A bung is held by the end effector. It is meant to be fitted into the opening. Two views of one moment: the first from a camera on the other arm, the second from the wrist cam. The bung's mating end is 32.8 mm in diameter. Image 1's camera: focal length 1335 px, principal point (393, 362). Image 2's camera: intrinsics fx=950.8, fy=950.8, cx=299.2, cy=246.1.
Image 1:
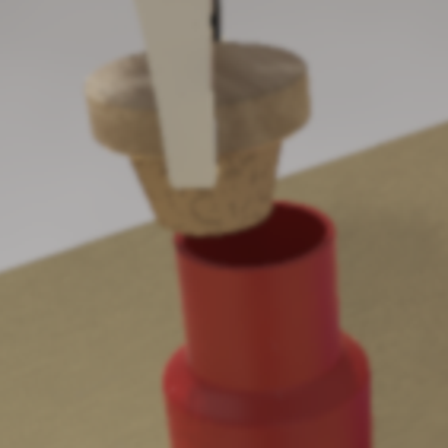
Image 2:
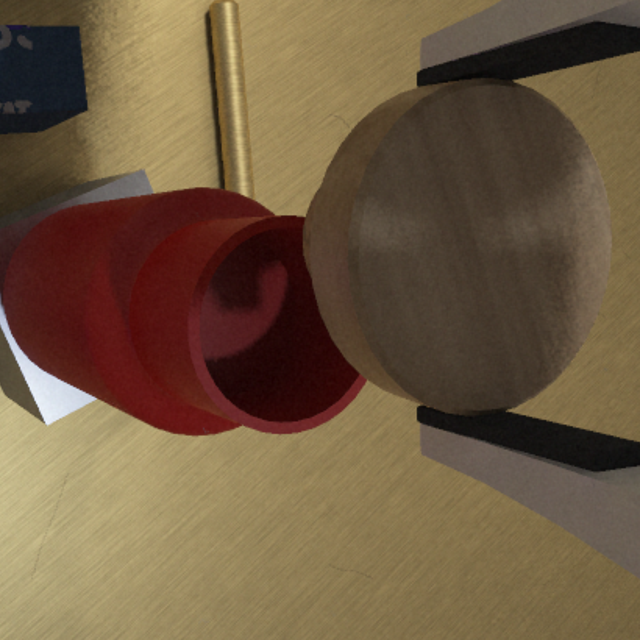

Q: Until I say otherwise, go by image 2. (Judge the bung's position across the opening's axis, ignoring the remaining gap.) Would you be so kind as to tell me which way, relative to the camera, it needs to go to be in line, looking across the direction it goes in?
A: Toward the camera
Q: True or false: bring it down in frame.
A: True
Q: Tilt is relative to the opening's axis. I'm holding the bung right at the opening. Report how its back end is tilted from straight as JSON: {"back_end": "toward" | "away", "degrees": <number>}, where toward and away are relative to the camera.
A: {"back_end": "away", "degrees": 1.6}
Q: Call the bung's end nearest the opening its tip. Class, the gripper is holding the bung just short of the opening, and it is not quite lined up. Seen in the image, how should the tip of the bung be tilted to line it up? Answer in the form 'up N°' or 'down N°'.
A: down 3.2°
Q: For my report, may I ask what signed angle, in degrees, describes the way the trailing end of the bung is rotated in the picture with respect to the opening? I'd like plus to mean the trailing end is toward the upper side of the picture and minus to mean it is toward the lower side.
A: -3.2°
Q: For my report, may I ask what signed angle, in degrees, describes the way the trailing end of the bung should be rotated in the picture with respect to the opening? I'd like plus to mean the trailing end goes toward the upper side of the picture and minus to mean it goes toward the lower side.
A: +3.2°
